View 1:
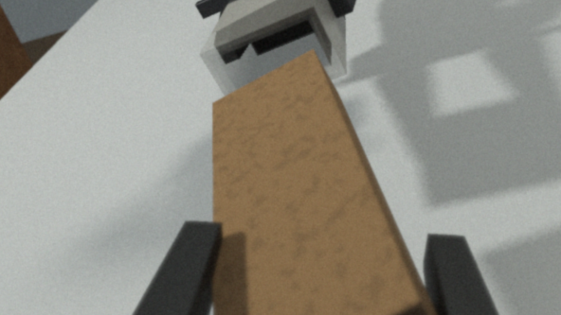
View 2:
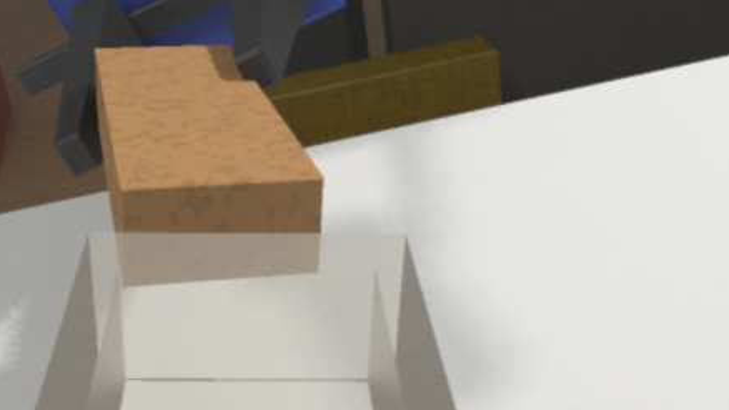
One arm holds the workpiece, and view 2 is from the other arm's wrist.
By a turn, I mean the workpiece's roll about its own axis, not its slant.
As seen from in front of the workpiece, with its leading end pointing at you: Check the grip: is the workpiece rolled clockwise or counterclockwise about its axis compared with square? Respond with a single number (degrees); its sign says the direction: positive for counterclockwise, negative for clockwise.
-29

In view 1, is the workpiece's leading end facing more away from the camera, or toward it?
away
